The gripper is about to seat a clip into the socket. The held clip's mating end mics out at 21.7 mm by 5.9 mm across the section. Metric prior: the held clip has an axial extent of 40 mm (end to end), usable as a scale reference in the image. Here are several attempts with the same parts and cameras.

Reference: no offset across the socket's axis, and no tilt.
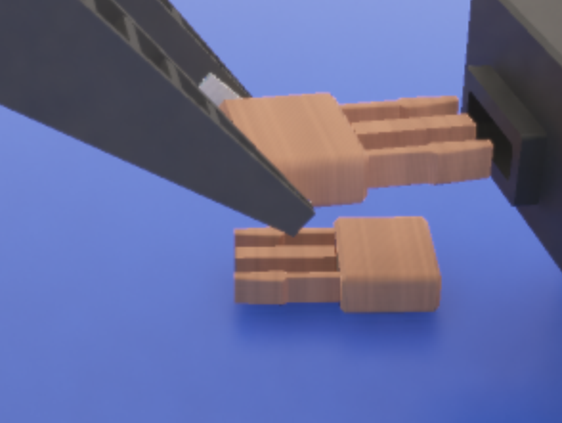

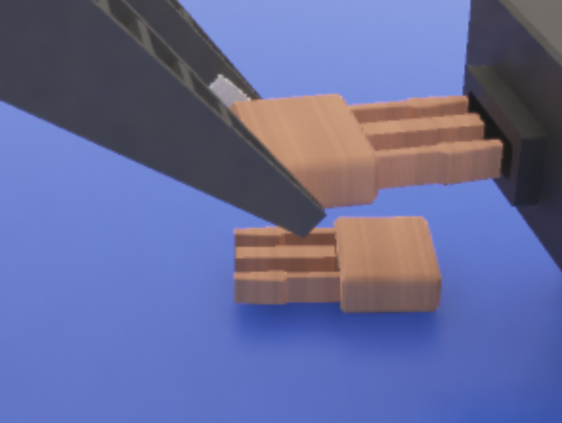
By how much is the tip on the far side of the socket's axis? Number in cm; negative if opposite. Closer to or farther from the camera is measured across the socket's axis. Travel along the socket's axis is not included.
0.00
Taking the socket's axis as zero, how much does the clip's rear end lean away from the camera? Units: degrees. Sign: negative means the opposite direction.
+0.3
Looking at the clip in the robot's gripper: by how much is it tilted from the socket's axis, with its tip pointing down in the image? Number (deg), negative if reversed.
-0.5
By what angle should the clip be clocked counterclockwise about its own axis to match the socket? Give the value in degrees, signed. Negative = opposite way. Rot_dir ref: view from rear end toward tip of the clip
0.0
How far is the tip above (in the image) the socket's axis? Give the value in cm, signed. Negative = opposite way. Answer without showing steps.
-0.01
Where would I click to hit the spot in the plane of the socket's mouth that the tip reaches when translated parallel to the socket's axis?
(488, 134)

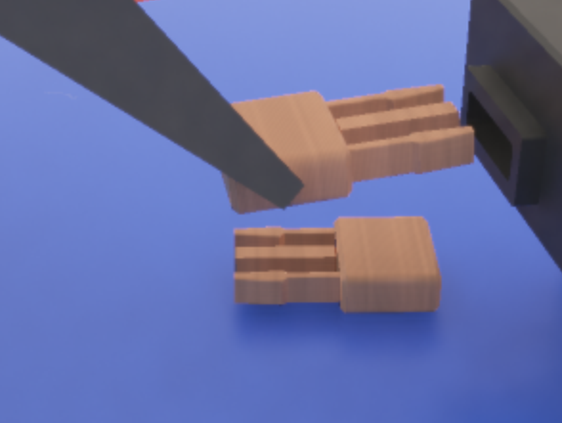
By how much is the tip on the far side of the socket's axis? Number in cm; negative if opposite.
+0.43
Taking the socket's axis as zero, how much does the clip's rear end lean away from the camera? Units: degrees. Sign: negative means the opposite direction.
+3.7
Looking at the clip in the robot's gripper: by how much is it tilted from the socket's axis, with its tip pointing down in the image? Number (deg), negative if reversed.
-4.1
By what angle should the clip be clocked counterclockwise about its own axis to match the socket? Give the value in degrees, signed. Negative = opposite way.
-0.7
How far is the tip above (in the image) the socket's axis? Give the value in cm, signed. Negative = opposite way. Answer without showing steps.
+0.23
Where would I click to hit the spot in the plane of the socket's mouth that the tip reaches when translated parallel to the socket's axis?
(479, 120)

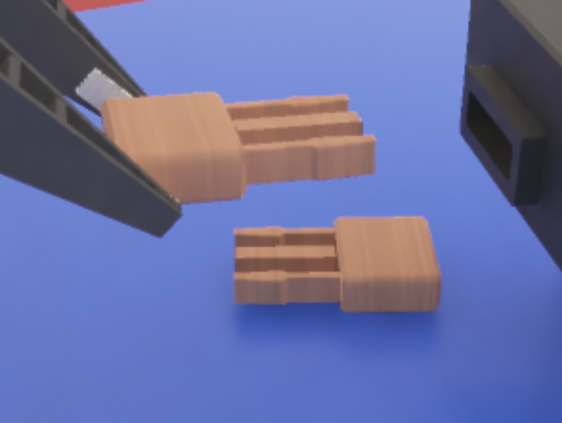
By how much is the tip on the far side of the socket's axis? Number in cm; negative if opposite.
-0.07
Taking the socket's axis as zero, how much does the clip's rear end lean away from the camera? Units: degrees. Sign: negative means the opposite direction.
0.0
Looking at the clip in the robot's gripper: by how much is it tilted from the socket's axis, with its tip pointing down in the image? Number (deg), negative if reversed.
0.0
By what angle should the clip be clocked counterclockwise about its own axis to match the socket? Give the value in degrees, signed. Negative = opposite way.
-2.9
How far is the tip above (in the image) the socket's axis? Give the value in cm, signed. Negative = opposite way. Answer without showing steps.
+0.18
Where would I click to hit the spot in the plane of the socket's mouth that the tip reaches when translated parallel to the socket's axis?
(489, 123)

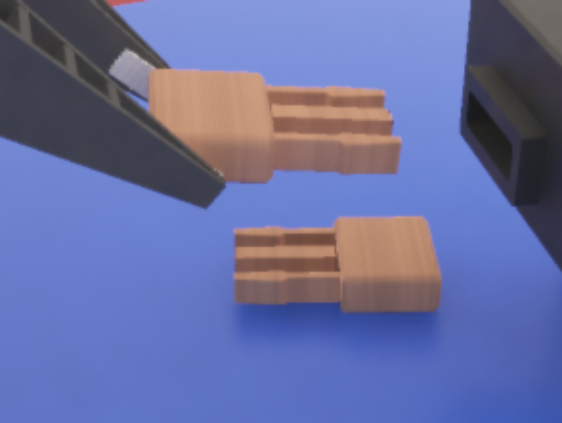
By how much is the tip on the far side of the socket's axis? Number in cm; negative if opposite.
+0.76
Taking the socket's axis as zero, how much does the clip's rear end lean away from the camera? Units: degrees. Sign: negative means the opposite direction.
+3.8
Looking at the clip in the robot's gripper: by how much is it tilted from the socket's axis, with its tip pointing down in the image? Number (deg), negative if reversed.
+6.2
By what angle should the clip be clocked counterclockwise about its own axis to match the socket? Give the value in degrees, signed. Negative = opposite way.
+2.0
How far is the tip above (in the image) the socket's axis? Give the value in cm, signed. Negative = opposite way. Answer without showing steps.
+0.19
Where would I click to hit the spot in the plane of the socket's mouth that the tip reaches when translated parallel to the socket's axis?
(472, 124)

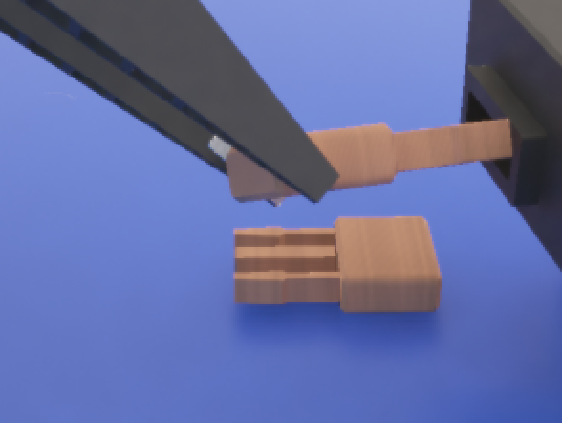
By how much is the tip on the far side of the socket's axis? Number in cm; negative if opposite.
-0.15
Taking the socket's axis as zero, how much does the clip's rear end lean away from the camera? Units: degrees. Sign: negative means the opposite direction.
-8.3
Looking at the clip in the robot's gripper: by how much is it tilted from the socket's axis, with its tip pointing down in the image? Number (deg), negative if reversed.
-2.2
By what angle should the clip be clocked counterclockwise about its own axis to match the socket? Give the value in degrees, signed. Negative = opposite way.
-28.8
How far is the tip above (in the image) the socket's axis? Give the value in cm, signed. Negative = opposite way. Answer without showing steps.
-0.13
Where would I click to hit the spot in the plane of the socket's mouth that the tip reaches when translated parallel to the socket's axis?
(491, 141)

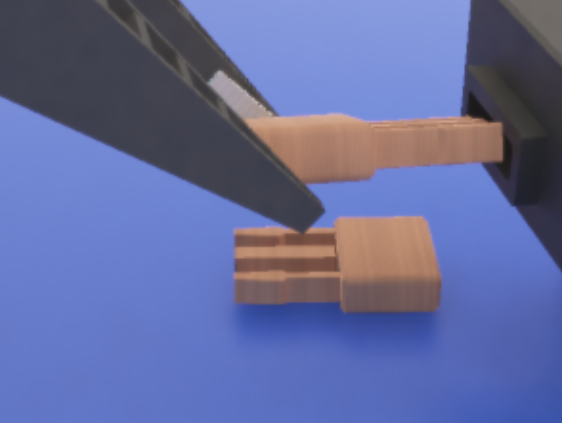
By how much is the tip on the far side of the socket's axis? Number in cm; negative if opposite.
-0.20
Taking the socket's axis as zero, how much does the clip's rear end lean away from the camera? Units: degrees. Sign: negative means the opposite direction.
+2.7
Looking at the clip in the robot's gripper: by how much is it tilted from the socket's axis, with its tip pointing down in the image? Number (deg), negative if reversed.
+1.2
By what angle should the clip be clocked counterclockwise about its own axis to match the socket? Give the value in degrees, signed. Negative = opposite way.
-21.1
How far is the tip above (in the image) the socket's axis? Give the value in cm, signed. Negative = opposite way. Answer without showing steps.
-0.05
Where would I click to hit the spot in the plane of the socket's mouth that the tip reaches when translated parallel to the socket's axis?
(492, 137)

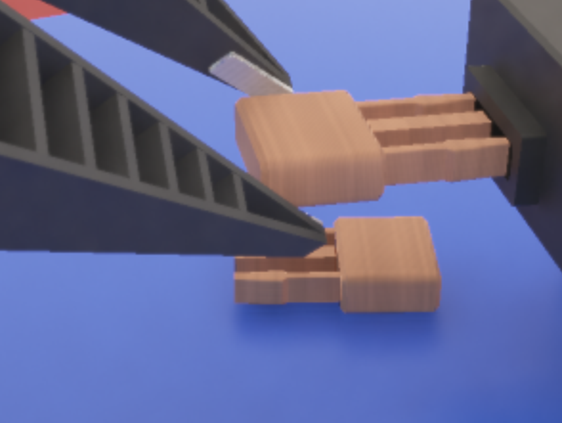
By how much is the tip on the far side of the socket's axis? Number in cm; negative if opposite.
-0.02
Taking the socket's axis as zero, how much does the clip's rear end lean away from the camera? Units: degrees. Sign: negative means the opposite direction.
+0.1
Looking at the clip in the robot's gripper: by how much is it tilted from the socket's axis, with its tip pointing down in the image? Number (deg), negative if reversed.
0.0
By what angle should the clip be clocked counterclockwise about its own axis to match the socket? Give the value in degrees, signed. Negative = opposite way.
0.0
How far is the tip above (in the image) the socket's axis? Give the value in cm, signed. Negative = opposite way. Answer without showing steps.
+0.02
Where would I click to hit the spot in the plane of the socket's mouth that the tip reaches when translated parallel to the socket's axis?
(488, 133)
